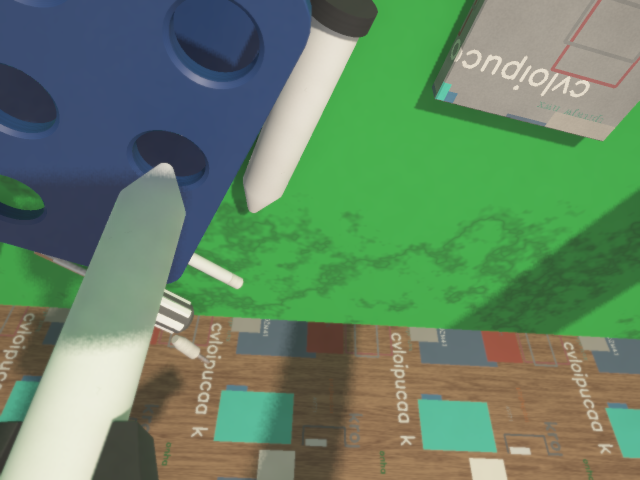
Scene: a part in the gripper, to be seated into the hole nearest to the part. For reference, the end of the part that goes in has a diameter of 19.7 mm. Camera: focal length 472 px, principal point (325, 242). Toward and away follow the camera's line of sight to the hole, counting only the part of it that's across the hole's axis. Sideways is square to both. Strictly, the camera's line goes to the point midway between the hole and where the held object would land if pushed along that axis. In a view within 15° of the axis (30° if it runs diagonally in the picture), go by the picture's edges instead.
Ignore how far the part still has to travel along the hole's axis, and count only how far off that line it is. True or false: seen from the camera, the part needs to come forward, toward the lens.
True
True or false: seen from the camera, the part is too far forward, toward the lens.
False
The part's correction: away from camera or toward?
Toward the camera.
